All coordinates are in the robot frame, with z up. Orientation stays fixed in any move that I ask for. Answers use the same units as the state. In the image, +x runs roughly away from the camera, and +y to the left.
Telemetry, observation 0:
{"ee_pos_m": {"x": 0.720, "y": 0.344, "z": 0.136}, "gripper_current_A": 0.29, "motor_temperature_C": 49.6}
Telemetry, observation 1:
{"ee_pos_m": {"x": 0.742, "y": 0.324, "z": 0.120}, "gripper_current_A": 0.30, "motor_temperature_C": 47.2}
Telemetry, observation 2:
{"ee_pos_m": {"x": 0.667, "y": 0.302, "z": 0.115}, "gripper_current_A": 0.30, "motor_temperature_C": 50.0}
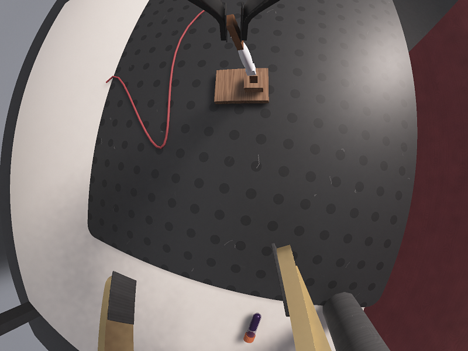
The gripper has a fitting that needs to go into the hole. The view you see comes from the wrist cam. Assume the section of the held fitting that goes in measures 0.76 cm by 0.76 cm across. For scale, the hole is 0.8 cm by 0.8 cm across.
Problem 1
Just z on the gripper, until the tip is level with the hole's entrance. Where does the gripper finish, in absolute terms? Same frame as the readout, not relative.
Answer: {"x": 0.667, "y": 0.302, "z": 0.103}
